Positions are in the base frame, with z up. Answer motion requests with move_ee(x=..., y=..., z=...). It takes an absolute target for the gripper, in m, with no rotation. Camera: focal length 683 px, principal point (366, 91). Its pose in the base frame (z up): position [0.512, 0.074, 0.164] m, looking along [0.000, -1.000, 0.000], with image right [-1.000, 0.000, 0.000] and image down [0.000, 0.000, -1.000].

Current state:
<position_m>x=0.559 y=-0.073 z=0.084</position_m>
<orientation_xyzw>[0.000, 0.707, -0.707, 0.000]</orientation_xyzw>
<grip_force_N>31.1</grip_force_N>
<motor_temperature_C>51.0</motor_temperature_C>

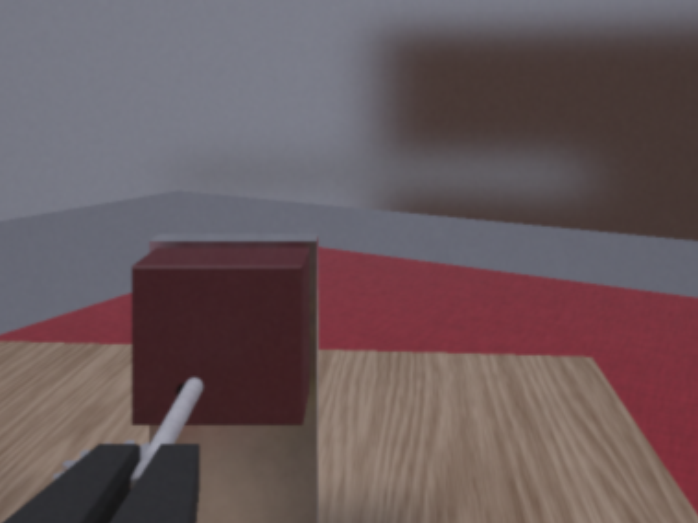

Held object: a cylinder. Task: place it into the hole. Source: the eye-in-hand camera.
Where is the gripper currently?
x=0.559 y=-0.073 z=0.084
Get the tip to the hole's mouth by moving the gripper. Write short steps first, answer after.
Now at x=0.559 y=-0.073 z=0.084
Move by x=0.004 y=-0.006 z=-0.005
x: 0.559 + 0.004 = 0.563
y: -0.073 - 0.006 = -0.079
z: 0.084 - 0.005 = 0.079
=> move_ee(x=0.563, y=-0.079, z=0.079)
